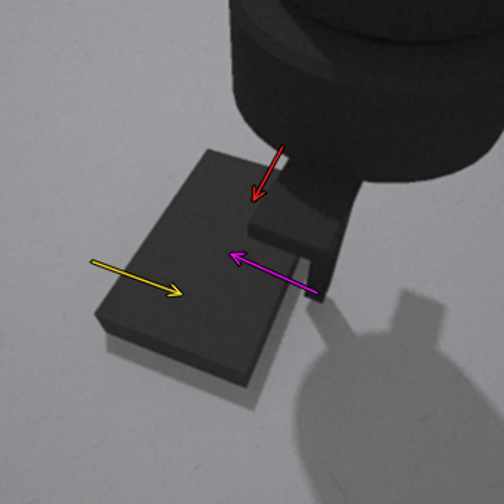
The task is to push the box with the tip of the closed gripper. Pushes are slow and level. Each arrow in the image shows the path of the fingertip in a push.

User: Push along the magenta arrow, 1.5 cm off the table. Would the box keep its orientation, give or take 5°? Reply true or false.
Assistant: true
